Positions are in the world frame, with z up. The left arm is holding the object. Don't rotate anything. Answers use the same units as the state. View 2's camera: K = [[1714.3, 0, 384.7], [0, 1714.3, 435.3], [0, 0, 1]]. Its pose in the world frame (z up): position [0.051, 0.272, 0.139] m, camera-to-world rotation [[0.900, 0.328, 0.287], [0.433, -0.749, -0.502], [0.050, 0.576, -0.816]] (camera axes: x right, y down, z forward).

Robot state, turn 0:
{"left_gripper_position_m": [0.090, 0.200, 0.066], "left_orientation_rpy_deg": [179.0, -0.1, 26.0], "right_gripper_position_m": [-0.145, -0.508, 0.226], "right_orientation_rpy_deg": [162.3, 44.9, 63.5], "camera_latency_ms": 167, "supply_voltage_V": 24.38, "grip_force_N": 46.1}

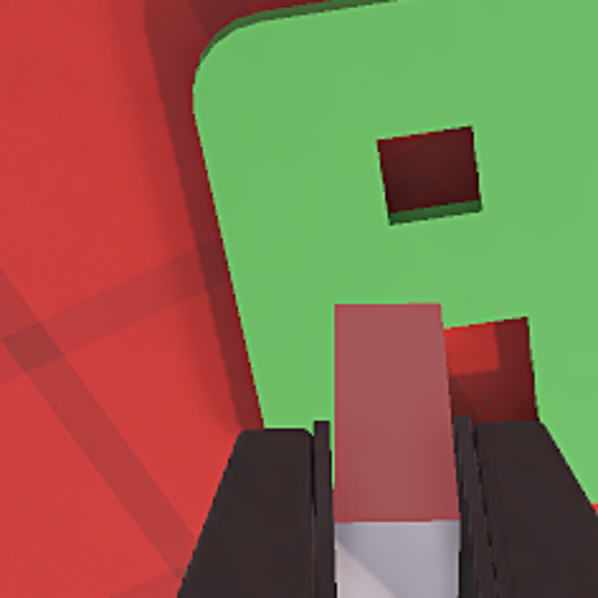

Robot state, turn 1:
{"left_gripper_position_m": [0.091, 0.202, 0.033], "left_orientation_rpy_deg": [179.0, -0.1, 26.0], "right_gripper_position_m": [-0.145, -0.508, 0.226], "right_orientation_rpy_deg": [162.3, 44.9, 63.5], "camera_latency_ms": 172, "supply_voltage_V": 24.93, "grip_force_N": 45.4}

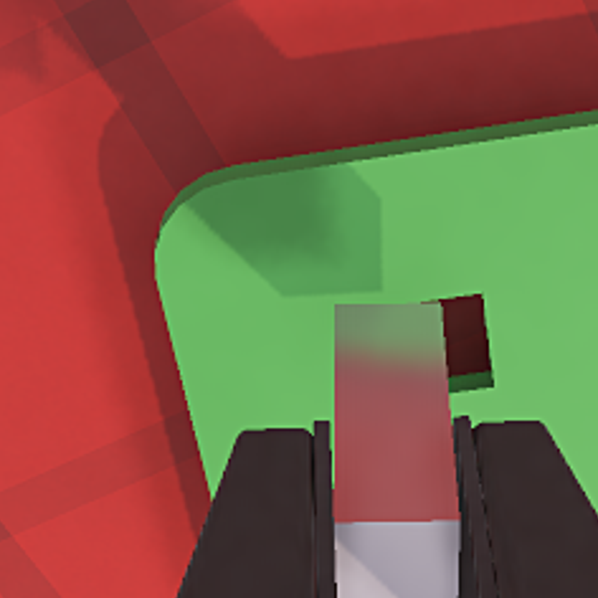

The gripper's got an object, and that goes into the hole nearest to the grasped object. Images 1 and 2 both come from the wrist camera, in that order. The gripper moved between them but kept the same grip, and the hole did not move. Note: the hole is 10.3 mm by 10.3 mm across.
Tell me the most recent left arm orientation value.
[179.0, -0.1, 26.0]
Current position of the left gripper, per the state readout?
[0.091, 0.202, 0.033]
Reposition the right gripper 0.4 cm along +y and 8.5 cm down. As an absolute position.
[-0.145, -0.504, 0.141]
